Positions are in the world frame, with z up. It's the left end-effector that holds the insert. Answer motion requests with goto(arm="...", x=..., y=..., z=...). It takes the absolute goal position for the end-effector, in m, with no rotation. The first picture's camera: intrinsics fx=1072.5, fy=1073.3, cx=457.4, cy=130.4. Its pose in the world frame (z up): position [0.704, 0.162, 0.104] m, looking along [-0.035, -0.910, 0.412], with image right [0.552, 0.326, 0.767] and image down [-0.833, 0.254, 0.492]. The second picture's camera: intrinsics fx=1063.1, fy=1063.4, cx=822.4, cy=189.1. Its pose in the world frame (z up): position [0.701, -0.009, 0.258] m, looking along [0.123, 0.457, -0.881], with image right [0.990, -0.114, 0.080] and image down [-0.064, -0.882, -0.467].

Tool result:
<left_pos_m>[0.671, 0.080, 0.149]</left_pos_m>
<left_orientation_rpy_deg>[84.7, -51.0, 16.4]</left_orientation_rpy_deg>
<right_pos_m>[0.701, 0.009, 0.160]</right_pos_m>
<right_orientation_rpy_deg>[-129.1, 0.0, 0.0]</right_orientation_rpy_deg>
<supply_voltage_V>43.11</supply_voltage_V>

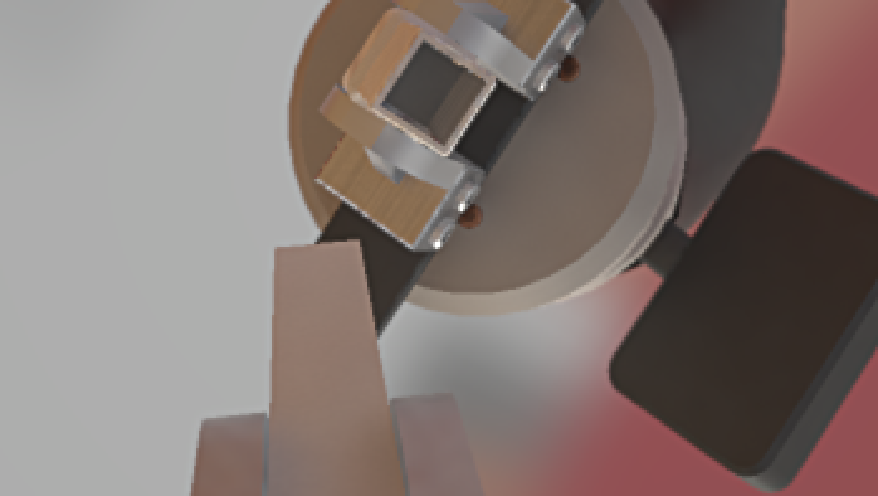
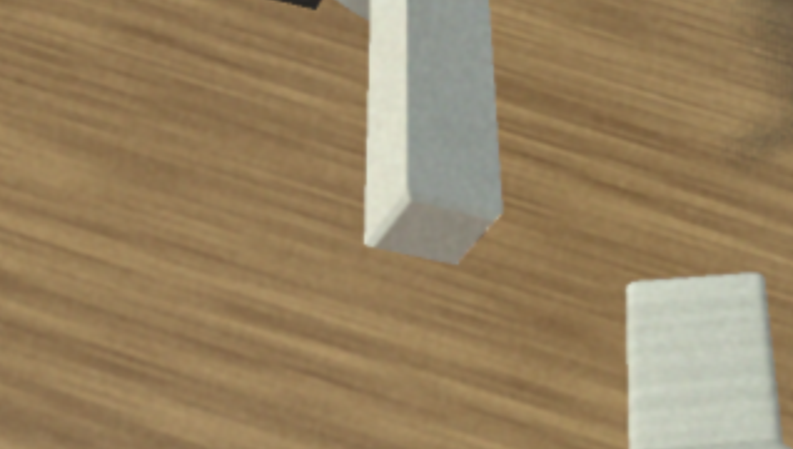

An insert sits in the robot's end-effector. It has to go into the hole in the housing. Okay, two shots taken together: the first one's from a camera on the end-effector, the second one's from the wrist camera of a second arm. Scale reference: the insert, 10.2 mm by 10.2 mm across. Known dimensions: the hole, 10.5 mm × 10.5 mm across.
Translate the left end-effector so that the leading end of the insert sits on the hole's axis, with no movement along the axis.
goto(arm="left", x=0.698, y=0.080, z=0.151)
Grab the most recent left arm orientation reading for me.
[84.7, -51.0, 16.4]
